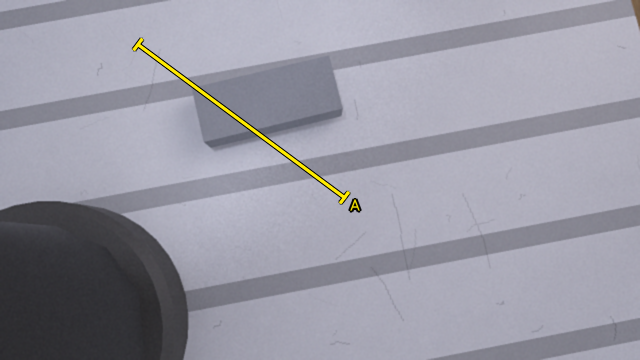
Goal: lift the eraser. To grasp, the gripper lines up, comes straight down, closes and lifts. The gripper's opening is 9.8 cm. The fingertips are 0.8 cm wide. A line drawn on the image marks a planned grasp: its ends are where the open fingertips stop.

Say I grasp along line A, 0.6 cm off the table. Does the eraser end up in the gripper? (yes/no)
yes
